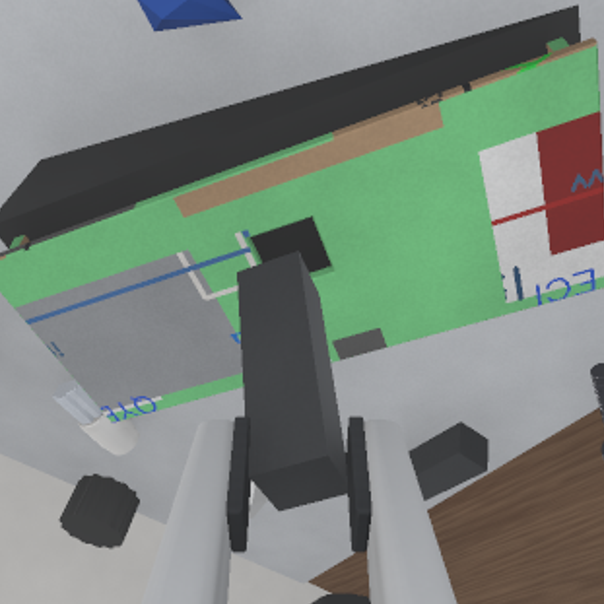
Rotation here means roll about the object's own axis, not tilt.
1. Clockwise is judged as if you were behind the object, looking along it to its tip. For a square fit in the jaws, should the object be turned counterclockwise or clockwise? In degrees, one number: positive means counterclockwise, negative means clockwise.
-19.8
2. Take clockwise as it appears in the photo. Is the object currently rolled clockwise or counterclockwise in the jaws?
Counterclockwise
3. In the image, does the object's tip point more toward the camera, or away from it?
Away
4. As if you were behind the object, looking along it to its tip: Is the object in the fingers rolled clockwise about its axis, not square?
No
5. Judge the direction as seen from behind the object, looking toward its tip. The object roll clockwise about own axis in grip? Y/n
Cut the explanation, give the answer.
No
